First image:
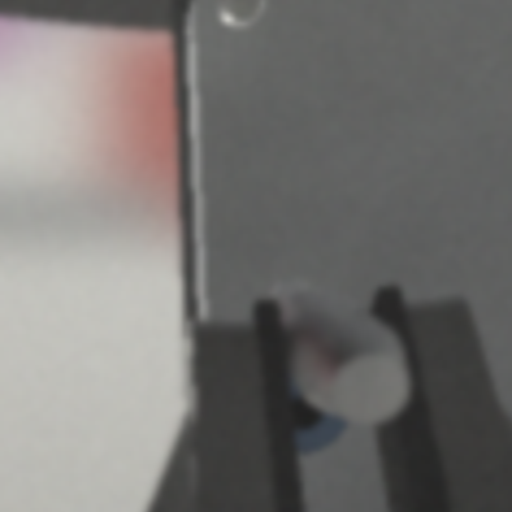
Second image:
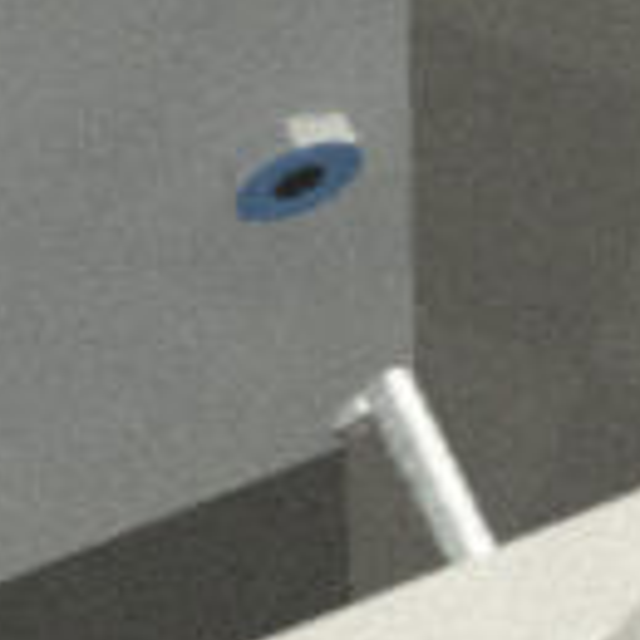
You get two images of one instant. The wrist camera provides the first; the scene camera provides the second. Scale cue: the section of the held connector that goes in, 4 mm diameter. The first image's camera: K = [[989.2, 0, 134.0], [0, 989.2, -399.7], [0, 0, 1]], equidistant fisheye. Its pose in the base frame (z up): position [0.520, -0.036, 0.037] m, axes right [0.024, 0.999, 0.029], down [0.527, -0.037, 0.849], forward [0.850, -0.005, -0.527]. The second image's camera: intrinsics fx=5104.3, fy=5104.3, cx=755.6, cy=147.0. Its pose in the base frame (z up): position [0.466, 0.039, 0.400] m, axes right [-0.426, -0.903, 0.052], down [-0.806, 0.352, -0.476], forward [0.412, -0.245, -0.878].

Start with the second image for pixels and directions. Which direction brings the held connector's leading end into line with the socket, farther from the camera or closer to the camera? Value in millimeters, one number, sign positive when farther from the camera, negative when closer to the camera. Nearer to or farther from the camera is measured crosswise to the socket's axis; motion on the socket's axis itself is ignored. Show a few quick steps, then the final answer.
The second image: leading end at (383, 378), socket at (299, 181)
The first image: leading end at (290, 296), socket at (304, 412)
Let g be the gap along the axis, d the offset away from the second image's camera, and s the offset to the right in the second image
s ≈ -0.7 mm
In the second image it looks 16.1 mm out along the axis: 0.9 g + 0.44 d = 16.1
In the first image it looks -11.5 mm out along the axis: 0.3 g - 0.93 d - 0.23 s = -11.5
Solving: g = 10.2 mm, d = 15.8 mm
Final answer: -15.8
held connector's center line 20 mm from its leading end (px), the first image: (320, 331)
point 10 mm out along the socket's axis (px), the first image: (317, 436)
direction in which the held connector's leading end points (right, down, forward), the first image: [0.03, 0.52, 0.85]
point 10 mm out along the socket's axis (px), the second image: (353, 292)
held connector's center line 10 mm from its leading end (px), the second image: (437, 488)
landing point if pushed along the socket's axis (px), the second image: (330, 268)
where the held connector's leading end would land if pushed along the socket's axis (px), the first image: (278, 283)
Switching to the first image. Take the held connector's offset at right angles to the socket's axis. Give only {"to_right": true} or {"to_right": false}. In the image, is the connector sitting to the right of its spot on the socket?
{"to_right": false}
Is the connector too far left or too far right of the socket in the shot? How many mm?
Left, 2.6 mm
